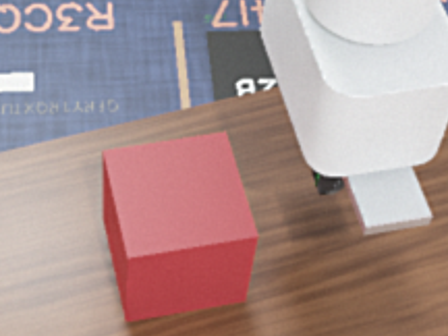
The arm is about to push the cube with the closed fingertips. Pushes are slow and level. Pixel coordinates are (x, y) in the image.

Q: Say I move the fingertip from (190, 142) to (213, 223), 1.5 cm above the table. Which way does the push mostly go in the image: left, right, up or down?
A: down

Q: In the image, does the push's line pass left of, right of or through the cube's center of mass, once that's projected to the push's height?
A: Right of it

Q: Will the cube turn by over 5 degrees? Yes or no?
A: Yes
